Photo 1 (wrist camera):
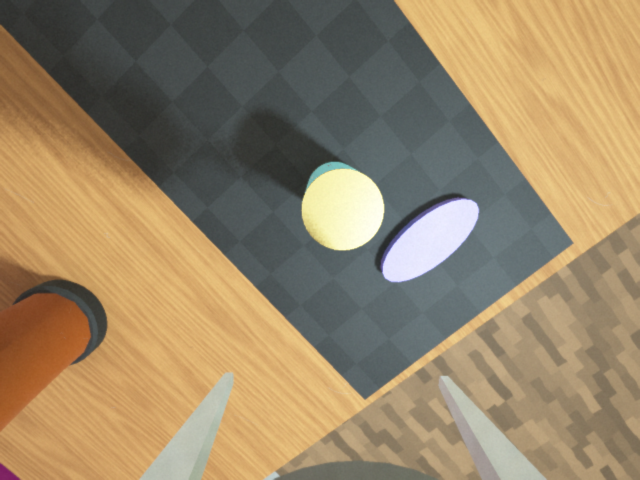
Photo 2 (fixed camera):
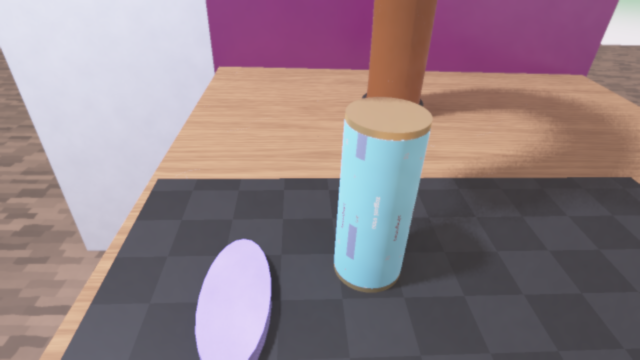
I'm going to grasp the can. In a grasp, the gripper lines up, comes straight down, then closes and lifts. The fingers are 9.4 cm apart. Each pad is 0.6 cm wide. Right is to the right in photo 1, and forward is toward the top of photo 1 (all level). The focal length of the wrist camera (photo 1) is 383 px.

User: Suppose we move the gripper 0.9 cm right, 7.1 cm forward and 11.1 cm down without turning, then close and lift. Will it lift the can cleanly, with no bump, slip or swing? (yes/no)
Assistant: yes

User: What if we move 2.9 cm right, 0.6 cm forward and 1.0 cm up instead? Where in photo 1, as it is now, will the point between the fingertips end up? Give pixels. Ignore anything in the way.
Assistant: (404, 378)

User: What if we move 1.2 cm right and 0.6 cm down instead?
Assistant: (361, 371)

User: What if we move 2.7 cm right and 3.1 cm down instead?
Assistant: (383, 345)

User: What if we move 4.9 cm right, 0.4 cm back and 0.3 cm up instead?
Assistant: (444, 389)
